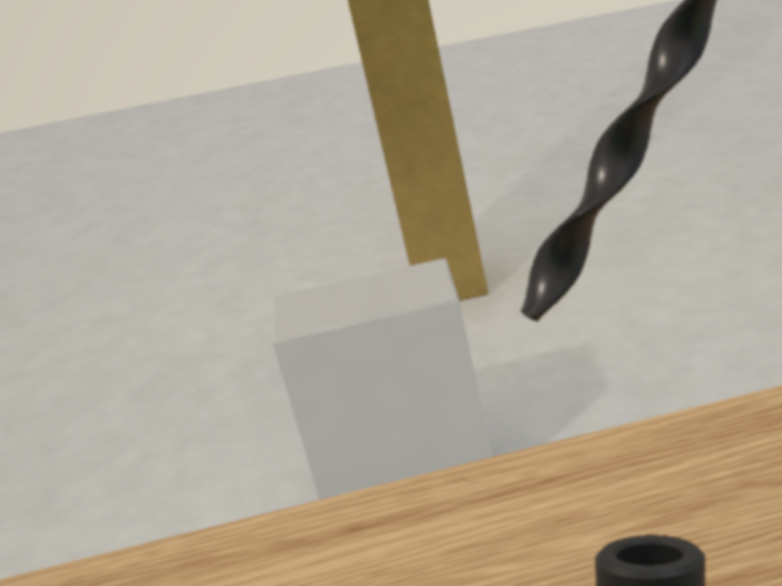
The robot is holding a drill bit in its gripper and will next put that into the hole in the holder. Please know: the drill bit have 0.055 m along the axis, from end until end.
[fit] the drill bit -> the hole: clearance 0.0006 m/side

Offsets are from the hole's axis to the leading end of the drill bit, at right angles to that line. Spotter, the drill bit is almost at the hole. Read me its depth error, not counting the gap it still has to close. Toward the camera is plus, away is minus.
-2.4 mm

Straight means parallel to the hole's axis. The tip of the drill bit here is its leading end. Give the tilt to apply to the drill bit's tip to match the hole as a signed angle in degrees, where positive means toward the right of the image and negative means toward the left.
+31°

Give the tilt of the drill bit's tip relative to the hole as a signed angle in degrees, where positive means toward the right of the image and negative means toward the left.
-31°

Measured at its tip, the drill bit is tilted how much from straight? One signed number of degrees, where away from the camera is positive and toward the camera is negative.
-3°

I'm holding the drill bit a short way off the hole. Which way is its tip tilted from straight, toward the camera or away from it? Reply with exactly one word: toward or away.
toward

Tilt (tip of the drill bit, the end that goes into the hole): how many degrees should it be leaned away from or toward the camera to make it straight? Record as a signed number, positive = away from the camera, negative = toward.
3°

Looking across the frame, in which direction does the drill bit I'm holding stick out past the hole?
To the left.

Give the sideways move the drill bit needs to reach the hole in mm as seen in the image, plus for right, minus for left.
+7.9 mm

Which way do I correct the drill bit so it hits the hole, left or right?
right
